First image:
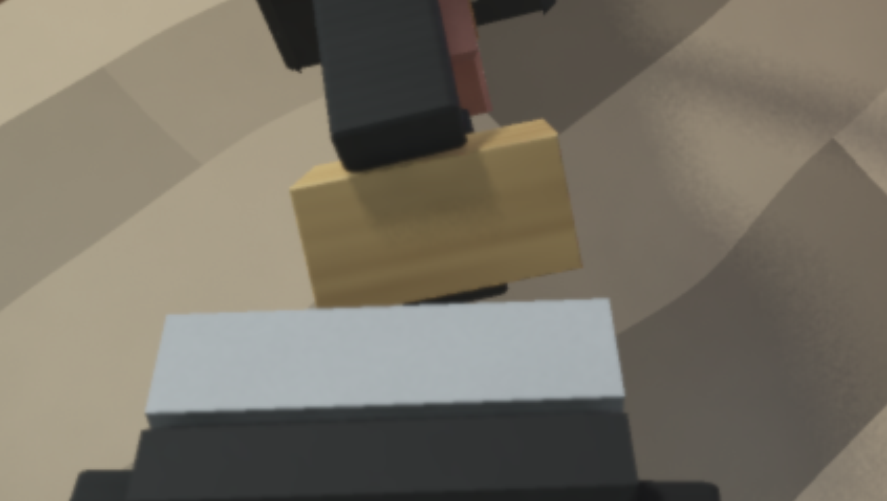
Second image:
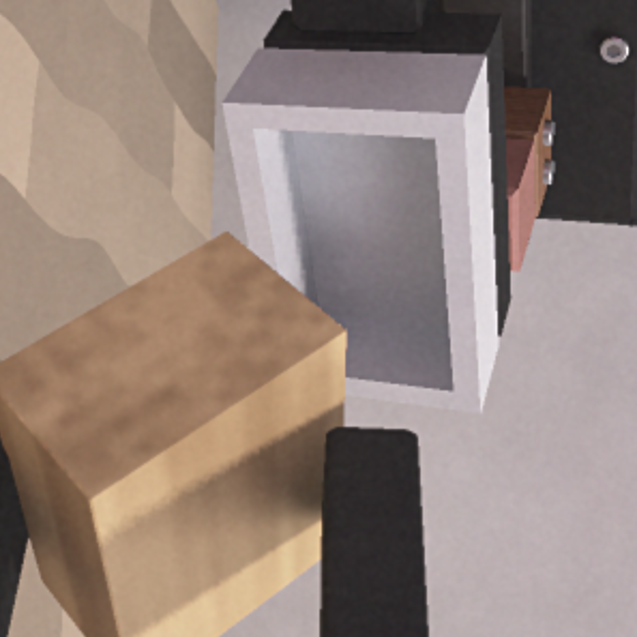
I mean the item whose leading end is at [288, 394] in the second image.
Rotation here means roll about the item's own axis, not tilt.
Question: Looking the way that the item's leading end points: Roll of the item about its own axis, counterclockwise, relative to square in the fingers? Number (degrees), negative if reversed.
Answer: +2.5

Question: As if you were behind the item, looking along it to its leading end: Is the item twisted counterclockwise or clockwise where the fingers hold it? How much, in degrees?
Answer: Counterclockwise, 2.5°

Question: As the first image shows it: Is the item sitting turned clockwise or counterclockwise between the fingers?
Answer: Clockwise

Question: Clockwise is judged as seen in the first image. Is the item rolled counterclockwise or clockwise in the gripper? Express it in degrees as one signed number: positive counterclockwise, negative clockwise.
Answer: -2.5
